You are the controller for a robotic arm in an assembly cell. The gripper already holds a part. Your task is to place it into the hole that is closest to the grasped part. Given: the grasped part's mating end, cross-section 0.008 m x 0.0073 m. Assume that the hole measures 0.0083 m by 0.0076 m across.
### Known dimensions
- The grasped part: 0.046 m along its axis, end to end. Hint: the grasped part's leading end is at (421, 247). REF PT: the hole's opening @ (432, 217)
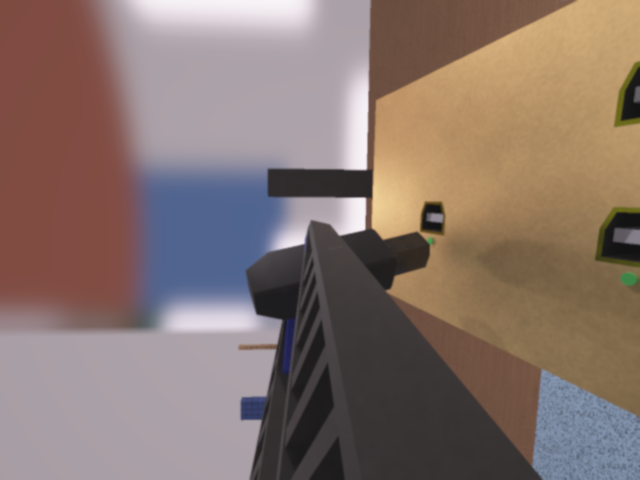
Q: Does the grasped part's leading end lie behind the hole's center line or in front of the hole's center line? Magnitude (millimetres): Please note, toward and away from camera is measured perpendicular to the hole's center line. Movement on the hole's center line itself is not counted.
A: 2.0 mm in front

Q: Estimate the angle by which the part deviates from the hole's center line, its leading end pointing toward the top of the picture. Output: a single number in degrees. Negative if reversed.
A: 9.7

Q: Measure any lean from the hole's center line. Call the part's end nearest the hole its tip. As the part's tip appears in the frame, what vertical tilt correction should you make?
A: Tip tilted down

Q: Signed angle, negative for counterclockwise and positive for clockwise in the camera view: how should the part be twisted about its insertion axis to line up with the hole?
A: -30.1°

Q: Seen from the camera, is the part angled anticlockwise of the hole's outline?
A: No

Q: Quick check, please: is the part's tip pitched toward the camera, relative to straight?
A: Yes

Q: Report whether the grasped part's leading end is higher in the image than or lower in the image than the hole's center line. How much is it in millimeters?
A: 8.1 mm lower
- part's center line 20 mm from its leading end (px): (354, 265)
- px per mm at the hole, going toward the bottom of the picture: 3.5
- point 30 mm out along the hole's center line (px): (336, 219)
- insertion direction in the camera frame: [0.93, -0.05, 0.37]
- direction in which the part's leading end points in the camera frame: [0.93, -0.22, 0.29]
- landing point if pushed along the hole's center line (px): (438, 246)
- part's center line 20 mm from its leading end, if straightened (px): (355, 252)
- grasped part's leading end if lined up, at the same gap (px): (415, 218)
